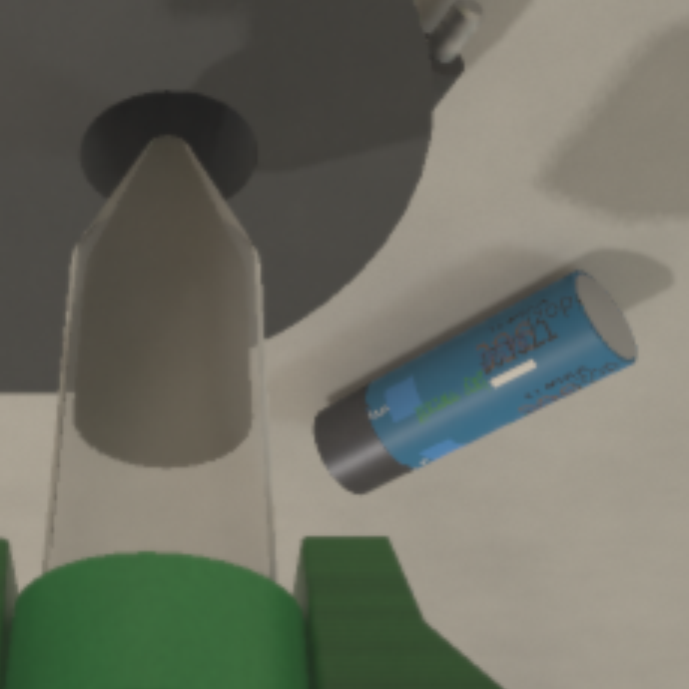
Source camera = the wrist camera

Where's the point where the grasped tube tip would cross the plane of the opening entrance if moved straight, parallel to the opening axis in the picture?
(167, 141)

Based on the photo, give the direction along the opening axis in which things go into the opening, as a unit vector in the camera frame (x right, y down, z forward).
[0.01, -0.69, 0.73]

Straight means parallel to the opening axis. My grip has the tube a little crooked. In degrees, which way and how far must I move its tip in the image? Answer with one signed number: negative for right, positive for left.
2°

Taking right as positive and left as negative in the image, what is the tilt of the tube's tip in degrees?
2°

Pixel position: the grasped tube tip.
(168, 150)

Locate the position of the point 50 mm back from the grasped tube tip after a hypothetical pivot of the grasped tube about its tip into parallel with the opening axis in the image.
(177, 499)

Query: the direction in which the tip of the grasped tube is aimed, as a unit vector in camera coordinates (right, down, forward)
[0.04, -0.68, 0.73]

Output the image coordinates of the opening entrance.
(168, 156)

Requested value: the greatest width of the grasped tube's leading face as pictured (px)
43 px

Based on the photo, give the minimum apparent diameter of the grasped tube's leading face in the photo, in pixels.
30 px

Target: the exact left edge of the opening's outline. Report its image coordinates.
(79, 158)

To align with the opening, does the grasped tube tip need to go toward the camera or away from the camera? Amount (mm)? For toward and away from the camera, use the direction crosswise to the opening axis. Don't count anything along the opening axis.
Away, 3 mm

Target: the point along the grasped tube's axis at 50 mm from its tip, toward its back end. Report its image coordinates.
(160, 495)
